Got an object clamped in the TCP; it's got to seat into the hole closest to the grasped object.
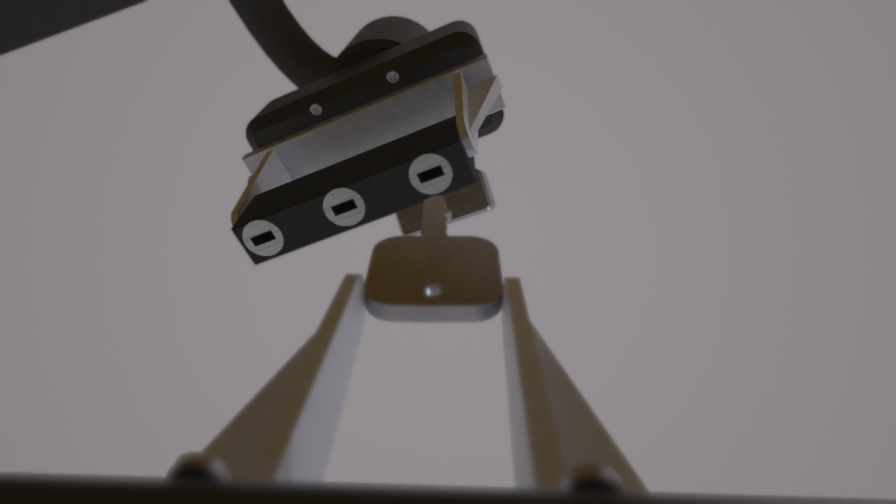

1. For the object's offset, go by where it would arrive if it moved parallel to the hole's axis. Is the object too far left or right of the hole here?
right
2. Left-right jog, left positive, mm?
3 mm
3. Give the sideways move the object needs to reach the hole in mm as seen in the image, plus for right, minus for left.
-3 mm
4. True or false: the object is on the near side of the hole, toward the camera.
True
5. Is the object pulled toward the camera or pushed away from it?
pulled
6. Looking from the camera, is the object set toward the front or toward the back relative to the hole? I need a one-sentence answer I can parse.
It is set toward the front.
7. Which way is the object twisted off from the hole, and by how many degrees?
Clockwise, 22°
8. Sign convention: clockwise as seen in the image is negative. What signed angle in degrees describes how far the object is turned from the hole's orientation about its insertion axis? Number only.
-22
